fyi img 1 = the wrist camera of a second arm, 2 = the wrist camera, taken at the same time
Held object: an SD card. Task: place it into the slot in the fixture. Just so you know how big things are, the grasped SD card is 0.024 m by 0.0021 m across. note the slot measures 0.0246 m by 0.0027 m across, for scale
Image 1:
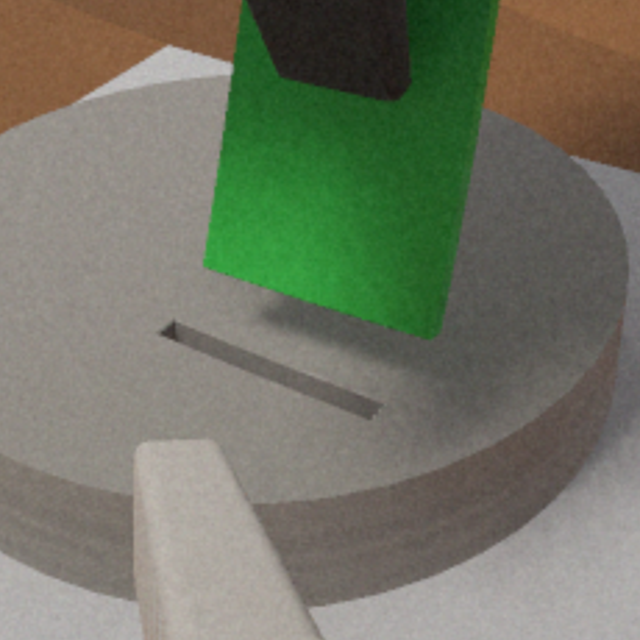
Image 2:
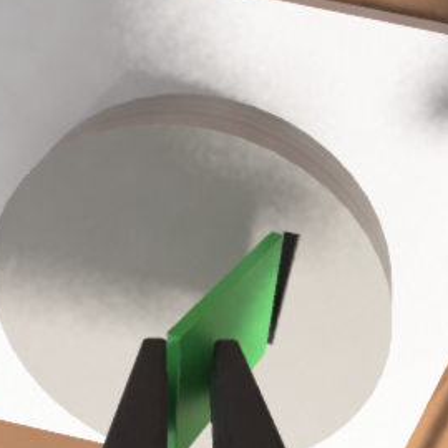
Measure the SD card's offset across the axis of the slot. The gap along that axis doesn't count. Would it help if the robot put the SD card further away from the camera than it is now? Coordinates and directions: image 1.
Yes
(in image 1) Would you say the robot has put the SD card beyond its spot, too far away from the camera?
No
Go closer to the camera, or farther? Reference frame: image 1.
Farther.
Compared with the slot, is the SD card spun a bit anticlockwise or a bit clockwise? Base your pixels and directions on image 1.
anticlockwise
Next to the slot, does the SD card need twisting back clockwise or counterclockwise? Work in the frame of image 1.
clockwise
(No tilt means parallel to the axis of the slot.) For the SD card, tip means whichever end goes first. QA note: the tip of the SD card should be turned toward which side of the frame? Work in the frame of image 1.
Right
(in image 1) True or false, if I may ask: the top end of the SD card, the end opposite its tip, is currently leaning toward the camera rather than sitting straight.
False
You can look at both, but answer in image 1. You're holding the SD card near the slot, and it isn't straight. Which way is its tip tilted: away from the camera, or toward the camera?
toward
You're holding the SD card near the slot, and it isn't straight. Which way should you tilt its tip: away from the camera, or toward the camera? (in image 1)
away
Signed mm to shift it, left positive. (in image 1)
4.7 mm
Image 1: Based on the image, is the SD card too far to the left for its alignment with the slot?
No
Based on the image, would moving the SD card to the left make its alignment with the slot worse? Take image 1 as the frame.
No
